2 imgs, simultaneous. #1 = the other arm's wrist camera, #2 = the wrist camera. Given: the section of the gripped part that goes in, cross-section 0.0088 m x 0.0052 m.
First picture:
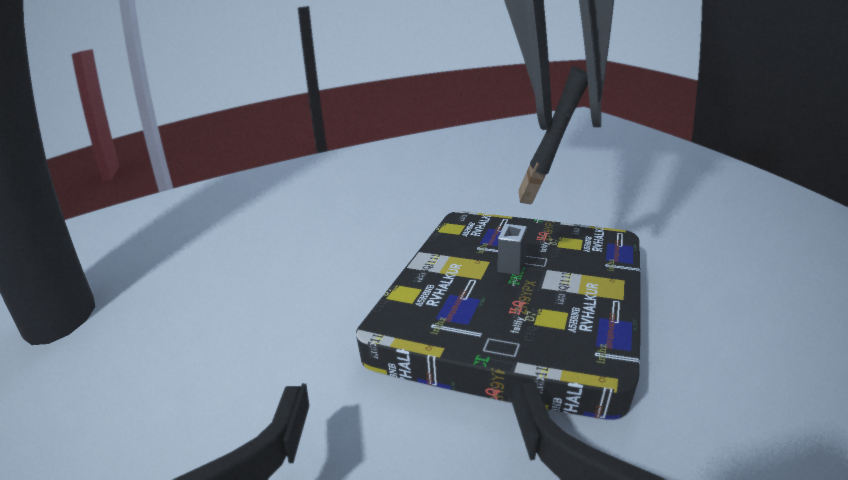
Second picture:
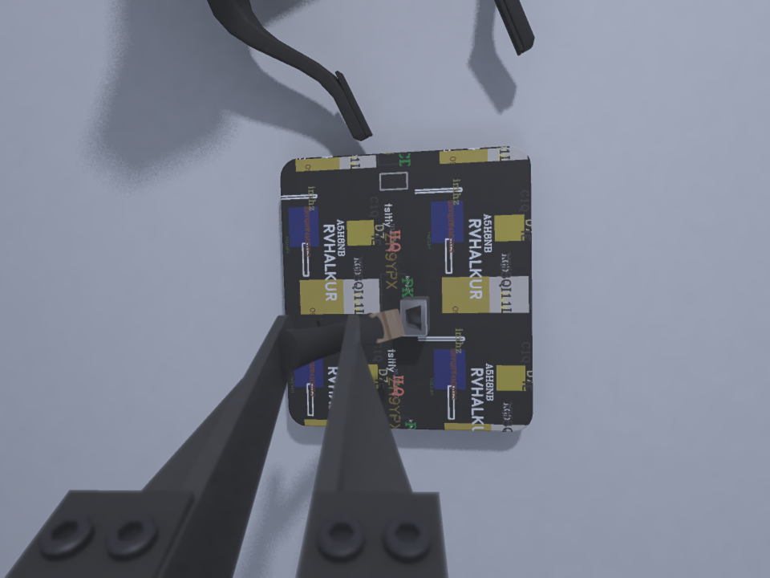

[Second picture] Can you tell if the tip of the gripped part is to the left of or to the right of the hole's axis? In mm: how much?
left, 4 mm
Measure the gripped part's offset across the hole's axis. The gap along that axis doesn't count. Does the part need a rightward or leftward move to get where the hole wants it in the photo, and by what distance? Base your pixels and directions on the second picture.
Rightward, 4 mm
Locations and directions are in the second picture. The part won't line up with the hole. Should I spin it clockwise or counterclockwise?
Spin it 16° clockwise.
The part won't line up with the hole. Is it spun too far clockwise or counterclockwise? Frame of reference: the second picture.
It's spun 16° too far counterclockwise.
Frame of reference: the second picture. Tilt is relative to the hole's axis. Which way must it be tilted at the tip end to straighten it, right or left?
left
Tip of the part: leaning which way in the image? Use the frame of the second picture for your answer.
Right
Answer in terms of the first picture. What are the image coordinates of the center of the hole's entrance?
(512, 231)
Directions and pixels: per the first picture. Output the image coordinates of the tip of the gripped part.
(524, 199)
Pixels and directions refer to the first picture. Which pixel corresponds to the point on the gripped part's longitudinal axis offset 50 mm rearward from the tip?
(578, 78)
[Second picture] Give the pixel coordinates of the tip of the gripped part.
(396, 323)
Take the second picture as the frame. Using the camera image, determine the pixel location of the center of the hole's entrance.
(413, 318)
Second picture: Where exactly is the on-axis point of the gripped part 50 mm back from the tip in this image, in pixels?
(294, 348)
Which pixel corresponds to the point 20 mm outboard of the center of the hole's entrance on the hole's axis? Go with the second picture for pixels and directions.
(406, 325)
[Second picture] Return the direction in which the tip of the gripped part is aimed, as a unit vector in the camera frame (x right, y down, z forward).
[0.51, -0.06, 0.86]
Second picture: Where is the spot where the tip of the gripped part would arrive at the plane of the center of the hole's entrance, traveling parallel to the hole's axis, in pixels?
(401, 318)
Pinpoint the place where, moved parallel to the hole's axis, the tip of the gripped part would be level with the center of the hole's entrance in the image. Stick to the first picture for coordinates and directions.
(523, 233)
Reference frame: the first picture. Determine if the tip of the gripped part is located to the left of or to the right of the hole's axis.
right
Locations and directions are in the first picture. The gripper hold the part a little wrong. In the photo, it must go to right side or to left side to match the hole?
Left side
